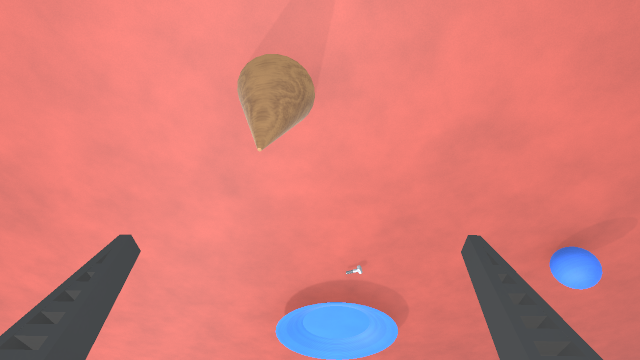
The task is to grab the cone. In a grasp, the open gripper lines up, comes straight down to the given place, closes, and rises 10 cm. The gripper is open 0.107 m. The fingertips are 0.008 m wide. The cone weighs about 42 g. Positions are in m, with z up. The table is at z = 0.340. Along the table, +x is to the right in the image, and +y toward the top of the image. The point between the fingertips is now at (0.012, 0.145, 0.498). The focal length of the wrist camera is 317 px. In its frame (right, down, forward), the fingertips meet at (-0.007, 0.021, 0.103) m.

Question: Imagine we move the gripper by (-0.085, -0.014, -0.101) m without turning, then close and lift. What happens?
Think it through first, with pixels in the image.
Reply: Open fingertips: (83, 125) and (259, 123)
Their height above the table: 0.057 m
Way in: a finger hits the cone at (260, 143).
Answer: A finger hits the cone on the way in.

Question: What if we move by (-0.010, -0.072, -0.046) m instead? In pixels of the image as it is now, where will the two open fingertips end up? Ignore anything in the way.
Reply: (201, 261) and (384, 261)

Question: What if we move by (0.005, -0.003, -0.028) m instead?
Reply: (183, 193) and (452, 192)

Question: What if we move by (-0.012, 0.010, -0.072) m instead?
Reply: (173, 112) and (394, 110)

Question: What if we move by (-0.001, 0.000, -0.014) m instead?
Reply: (152, 211) and (448, 211)
